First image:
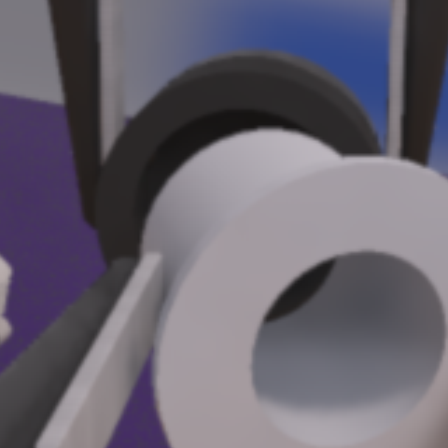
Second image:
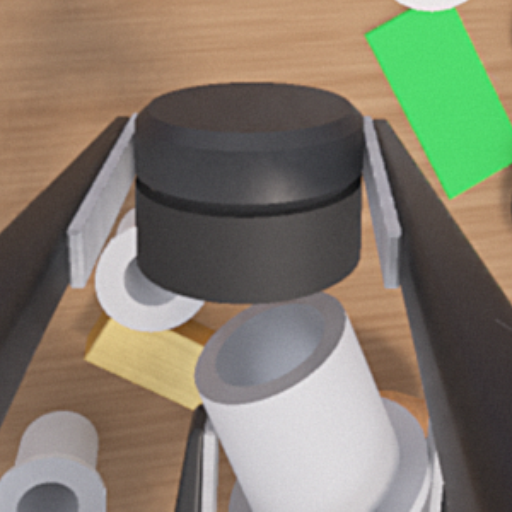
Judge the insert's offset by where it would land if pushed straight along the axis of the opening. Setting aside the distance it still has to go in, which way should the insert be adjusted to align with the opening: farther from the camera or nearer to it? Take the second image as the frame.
Farther

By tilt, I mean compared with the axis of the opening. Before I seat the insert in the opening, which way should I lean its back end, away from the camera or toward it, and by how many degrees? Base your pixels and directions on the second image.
Toward the camera, by 3 degrees.

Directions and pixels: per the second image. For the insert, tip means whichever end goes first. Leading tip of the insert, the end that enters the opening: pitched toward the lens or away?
Toward the lens

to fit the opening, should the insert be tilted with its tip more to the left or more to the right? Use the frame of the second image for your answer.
right

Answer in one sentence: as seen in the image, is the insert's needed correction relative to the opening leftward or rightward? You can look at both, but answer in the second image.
Its needed correction is leftward.
